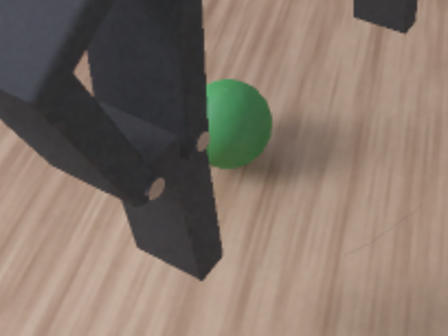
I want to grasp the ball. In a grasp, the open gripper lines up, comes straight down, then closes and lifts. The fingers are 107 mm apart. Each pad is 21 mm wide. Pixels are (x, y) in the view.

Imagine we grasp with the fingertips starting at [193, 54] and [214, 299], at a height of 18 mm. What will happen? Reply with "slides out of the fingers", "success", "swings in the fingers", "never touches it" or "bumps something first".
success
